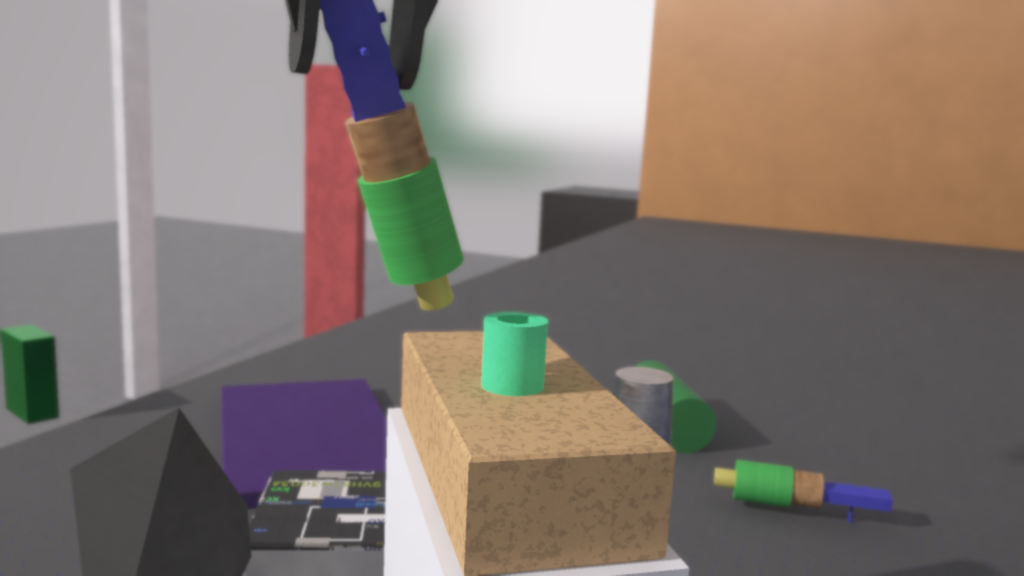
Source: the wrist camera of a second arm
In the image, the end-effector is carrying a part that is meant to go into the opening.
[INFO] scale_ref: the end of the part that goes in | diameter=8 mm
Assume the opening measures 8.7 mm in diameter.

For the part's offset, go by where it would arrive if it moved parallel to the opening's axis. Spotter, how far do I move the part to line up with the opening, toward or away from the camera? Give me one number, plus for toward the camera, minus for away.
+6.7 mm
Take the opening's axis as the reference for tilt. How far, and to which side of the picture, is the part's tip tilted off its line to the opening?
17° to the right
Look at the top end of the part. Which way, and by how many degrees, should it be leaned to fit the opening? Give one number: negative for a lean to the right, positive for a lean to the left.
-17°
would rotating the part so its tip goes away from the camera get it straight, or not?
no
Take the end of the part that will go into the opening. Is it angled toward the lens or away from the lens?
Away from the lens
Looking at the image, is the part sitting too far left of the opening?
Yes
